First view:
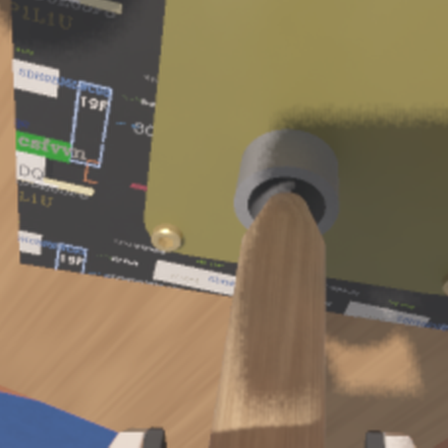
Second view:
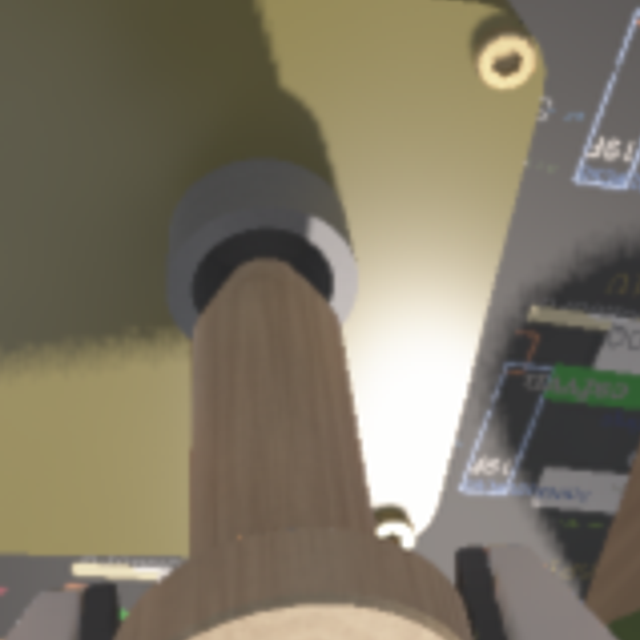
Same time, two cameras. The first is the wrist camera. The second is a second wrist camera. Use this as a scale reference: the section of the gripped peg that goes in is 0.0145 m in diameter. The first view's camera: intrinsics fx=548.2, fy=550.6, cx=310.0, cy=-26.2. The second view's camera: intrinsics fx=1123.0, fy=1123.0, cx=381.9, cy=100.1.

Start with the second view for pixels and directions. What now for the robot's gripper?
It's lined up and straight, so slide it straight in.
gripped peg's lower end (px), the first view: [286, 207]
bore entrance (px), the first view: [286, 206]
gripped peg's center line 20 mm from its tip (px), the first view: [278, 312]
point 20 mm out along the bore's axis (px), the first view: [278, 311]
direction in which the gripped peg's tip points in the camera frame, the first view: [0.03, -0.42, 0.91]
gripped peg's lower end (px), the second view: [263, 289]
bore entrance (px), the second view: [263, 288]
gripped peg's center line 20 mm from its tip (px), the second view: [274, 424]
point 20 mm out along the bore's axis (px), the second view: [274, 423]
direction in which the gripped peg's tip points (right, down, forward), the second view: [-0.14, -0.44, 0.89]
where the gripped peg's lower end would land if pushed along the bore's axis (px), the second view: [263, 288]
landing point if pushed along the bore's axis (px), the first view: [286, 206]
